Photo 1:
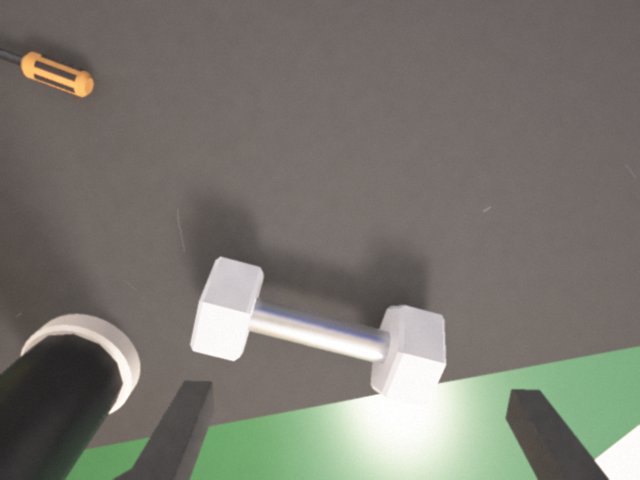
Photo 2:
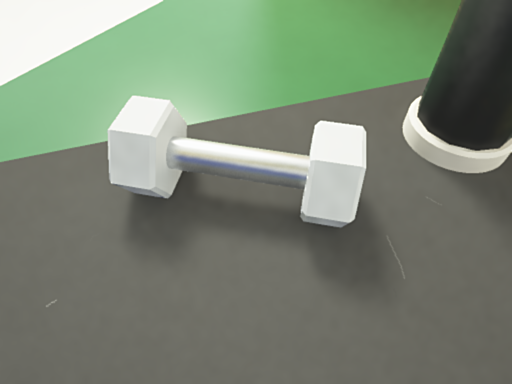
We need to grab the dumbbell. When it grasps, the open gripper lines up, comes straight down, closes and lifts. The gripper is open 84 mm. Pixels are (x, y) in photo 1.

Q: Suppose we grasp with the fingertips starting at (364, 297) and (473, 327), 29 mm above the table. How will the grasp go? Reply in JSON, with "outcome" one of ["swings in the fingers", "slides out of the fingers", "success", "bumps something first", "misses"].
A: {"outcome": "slides out of the fingers"}
